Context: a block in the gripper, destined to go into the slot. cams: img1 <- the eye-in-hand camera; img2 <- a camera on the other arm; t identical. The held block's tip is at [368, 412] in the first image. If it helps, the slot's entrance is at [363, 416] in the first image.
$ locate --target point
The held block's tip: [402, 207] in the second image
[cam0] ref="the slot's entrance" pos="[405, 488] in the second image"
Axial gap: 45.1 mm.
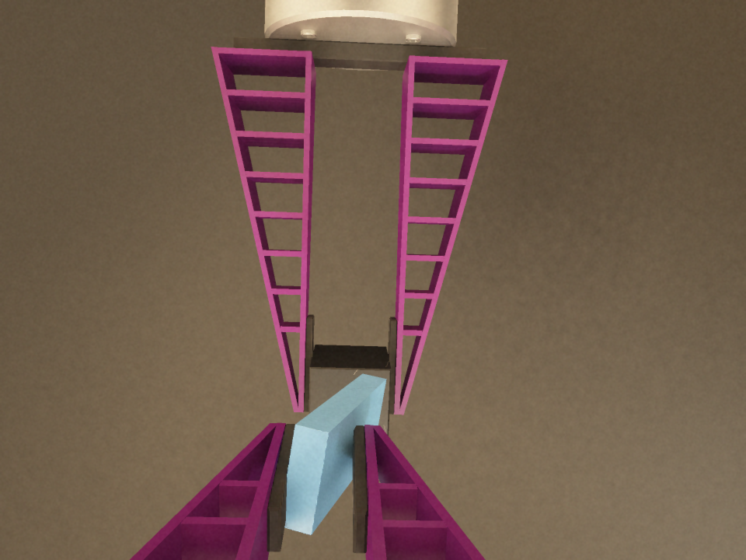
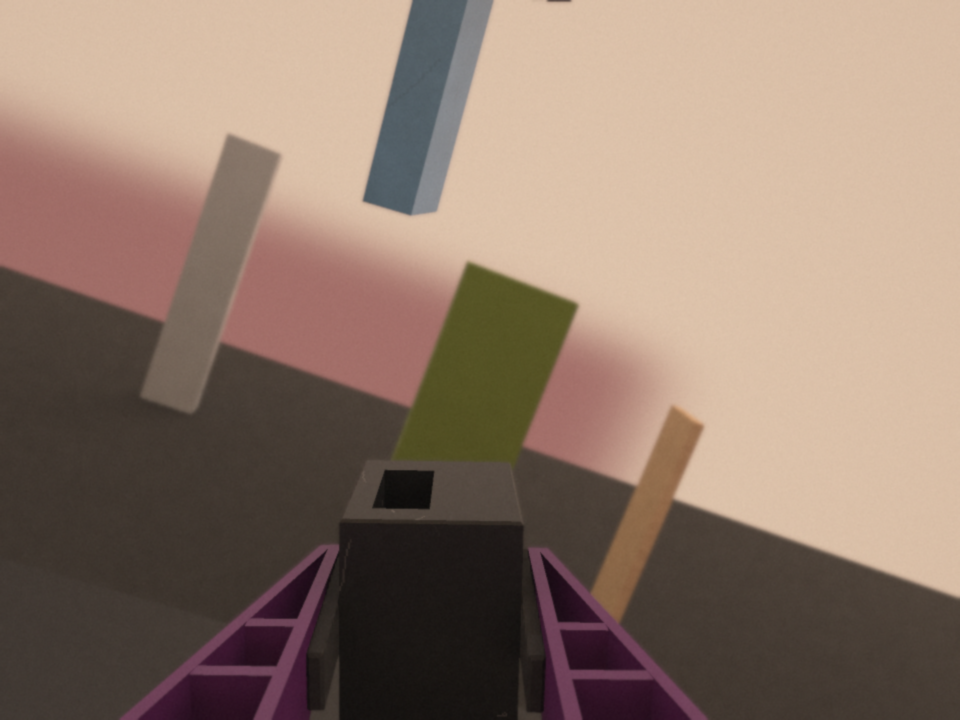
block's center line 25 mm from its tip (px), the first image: [343, 437]
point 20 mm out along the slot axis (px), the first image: [364, 438]
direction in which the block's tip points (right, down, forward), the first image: [0.22, -0.04, 0.98]
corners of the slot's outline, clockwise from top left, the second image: [384, 469], [434, 470], [429, 509], [371, 508]
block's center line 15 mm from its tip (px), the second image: [430, 98]
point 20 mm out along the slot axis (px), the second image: [406, 368]
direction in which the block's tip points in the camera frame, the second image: [-0.27, 0.94, 0.22]
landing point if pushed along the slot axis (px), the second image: [399, 522]
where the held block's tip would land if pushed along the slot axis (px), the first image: [364, 366]
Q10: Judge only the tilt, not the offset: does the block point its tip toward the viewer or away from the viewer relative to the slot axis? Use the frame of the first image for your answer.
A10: away
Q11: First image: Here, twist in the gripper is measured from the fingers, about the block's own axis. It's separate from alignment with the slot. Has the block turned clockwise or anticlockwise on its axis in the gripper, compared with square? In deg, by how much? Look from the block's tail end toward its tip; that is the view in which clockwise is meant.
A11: 8° clockwise
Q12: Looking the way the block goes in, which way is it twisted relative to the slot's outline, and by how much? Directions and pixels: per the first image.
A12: Clockwise, 7°
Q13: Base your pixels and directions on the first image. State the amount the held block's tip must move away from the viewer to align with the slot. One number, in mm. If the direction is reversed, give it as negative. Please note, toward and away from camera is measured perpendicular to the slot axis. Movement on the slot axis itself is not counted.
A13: 17.0
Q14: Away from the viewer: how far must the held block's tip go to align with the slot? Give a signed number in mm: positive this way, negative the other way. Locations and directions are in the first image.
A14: 17.0
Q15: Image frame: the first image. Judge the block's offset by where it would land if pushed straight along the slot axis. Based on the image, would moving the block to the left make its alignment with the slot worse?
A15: No
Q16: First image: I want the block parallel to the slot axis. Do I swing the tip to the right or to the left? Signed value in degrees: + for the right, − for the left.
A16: -14
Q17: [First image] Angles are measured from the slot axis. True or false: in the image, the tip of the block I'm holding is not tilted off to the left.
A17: True
